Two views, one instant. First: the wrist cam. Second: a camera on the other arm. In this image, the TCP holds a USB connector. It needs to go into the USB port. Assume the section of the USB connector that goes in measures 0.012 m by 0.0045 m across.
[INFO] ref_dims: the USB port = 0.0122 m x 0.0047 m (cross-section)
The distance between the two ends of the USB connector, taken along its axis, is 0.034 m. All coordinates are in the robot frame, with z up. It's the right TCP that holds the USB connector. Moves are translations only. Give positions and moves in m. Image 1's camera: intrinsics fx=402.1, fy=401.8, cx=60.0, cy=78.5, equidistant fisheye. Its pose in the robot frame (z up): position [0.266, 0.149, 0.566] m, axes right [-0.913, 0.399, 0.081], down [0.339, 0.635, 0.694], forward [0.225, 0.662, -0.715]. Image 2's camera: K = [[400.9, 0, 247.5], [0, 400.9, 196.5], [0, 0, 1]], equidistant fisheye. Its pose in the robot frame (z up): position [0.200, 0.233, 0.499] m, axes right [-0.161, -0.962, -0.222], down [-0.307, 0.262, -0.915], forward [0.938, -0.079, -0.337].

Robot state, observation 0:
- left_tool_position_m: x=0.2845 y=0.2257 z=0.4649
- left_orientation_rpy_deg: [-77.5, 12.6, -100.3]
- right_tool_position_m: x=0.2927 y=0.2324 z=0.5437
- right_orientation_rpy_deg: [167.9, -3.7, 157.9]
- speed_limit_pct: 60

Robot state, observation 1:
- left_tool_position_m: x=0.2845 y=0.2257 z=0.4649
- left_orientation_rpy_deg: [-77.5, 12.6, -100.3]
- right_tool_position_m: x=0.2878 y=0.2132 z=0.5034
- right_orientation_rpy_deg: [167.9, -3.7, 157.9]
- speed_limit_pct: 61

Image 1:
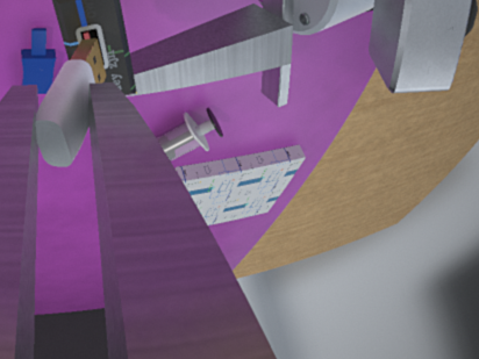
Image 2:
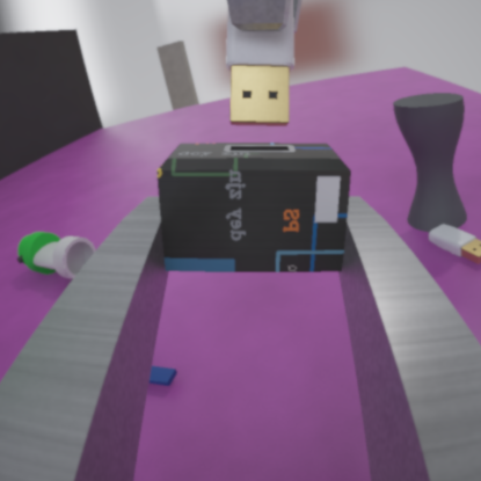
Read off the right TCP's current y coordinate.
0.2132
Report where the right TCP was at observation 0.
x=0.2927 y=0.2324 z=0.5437
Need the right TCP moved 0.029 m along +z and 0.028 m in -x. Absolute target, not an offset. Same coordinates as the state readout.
x=0.2598 y=0.2132 z=0.5324
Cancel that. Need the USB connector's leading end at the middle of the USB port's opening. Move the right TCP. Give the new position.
x=0.2878 y=0.2143 z=0.4984
